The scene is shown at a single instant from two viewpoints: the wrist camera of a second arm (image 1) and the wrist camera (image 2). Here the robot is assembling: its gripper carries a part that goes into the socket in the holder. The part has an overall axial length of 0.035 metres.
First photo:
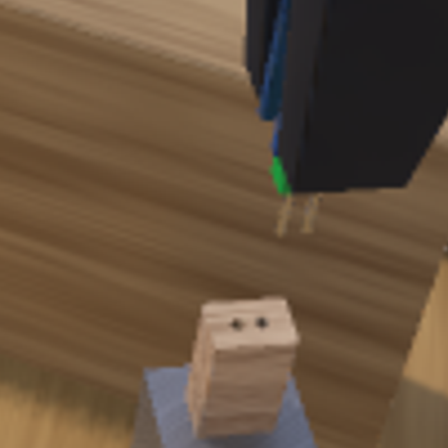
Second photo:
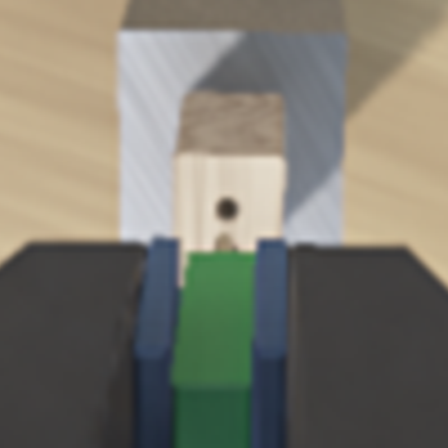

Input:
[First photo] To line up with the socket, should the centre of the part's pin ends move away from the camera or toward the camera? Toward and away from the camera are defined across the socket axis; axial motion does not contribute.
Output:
Toward
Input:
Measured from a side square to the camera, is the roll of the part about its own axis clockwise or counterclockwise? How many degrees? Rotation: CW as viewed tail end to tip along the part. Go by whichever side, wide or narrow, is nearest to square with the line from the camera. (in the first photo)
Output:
Can't tell exactly from this view: somewhere between 9° counterclockwise and 49° counterclockwise. A closer look or another angle would help.
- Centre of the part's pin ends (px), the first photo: [293, 231]
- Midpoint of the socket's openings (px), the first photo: [250, 323]
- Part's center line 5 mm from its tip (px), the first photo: [299, 204]
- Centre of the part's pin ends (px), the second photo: [223, 266]
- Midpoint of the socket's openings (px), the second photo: [227, 231]
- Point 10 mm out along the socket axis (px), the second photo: [224, 271]
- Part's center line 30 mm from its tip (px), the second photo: [213, 419]
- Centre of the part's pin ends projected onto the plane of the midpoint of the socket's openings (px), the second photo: [228, 195]
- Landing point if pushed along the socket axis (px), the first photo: [270, 321]
